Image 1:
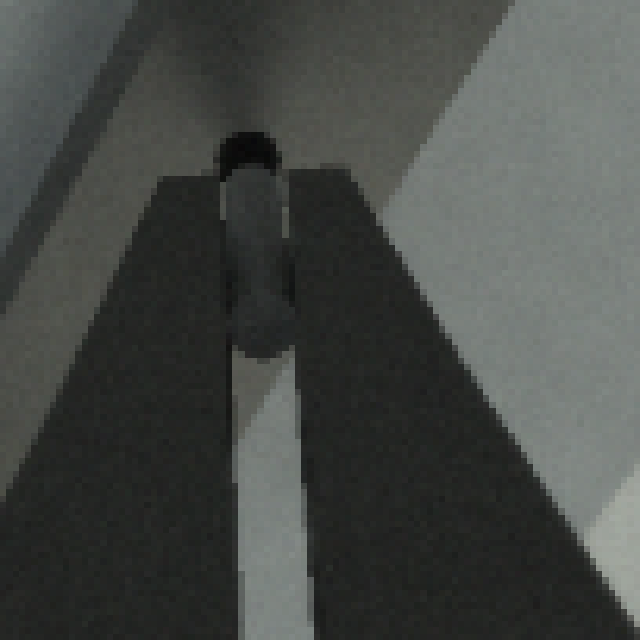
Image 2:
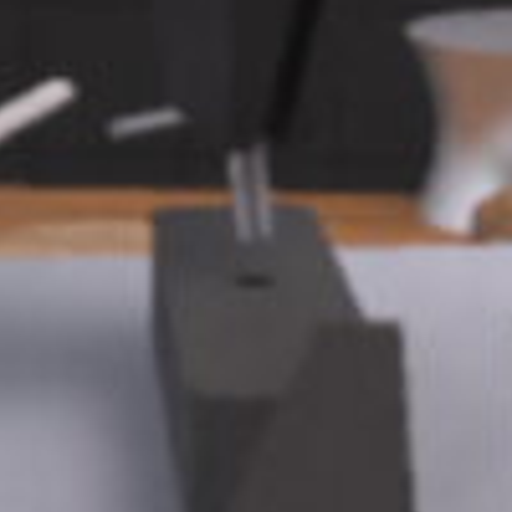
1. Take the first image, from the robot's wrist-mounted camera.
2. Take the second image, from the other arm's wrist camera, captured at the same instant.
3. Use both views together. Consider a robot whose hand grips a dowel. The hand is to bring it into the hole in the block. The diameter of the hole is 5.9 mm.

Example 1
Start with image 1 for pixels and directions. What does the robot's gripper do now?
Swing the dowel's rear end 9 deg away from the camera, pivoting on its tip. Then push it straight in.
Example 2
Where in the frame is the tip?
(252, 192)
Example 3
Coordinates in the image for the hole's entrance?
(248, 160)
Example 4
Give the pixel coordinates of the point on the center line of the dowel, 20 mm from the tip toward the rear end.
(258, 271)
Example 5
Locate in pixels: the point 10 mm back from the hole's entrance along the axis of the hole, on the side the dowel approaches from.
(250, 211)
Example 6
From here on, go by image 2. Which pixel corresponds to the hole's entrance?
(254, 280)
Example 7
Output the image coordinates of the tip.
(255, 236)
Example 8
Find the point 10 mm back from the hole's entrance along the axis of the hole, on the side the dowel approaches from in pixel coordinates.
(253, 212)
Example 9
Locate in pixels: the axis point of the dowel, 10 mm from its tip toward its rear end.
(247, 166)
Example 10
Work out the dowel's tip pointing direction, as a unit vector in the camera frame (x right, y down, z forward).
[0.08, 0.98, 0.16]
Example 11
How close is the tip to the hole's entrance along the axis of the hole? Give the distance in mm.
6.4 mm
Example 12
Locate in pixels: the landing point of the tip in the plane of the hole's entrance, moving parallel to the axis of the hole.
(255, 280)
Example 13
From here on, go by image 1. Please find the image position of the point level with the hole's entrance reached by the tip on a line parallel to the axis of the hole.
(250, 160)
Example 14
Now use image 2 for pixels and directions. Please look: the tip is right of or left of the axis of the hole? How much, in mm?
0.2 mm right
